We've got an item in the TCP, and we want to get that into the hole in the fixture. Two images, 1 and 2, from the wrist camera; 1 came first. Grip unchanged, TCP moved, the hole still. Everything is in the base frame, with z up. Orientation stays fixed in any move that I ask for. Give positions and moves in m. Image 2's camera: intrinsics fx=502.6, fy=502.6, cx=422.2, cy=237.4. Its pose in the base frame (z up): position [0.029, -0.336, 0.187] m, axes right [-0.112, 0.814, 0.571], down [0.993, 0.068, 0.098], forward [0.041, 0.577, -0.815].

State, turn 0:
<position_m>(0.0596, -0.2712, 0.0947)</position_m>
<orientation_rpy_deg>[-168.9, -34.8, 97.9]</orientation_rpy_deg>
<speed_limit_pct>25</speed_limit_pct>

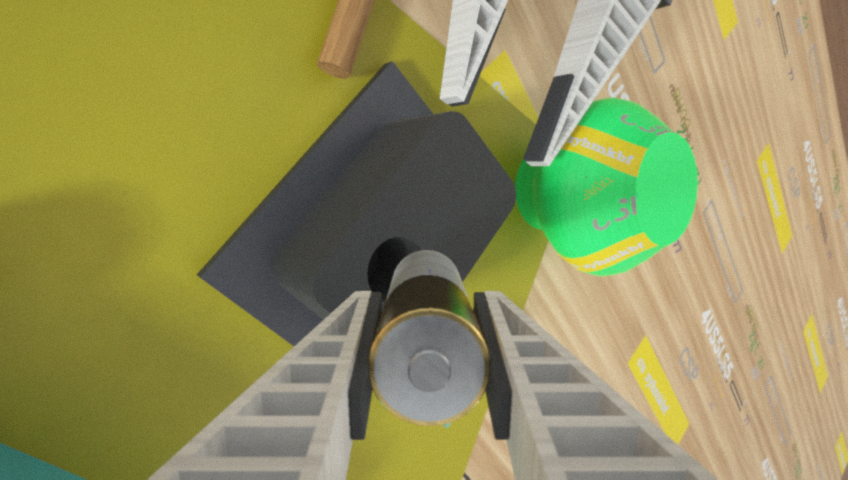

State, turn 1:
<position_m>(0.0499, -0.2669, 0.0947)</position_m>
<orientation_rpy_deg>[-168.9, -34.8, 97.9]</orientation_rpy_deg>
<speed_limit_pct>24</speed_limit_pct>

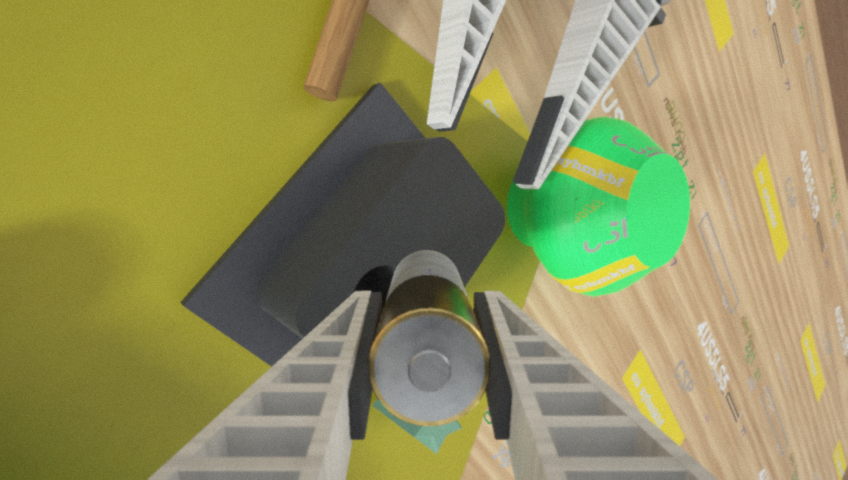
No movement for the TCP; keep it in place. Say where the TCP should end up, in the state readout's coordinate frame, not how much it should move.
(0.0499, -0.2669, 0.0947)

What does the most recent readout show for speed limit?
24%
